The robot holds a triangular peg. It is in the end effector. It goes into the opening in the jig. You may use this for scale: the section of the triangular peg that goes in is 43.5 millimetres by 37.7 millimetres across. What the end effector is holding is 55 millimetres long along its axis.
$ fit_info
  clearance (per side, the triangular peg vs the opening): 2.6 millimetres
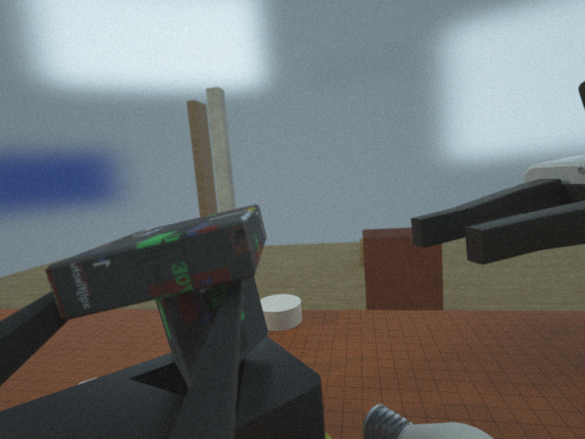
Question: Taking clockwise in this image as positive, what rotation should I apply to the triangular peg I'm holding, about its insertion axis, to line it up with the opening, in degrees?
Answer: -32°
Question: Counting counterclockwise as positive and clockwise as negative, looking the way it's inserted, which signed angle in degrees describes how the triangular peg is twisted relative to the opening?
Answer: -32°
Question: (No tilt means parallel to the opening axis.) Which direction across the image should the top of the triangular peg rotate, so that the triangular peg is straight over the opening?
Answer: Right
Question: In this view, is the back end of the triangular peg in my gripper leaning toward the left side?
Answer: Yes
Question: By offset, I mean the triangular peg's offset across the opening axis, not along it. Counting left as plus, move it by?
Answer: 4 mm
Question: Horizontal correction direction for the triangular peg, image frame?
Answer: left
